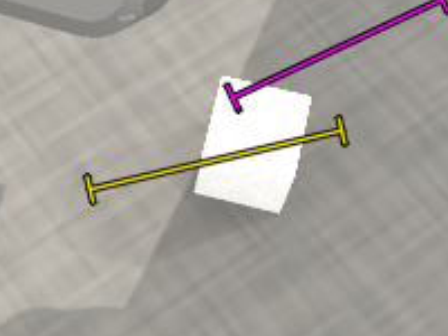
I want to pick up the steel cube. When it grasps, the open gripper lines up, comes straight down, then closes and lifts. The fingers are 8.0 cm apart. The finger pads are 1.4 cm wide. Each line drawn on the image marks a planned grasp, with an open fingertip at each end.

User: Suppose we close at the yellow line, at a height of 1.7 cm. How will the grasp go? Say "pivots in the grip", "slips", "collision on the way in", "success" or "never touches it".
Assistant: success
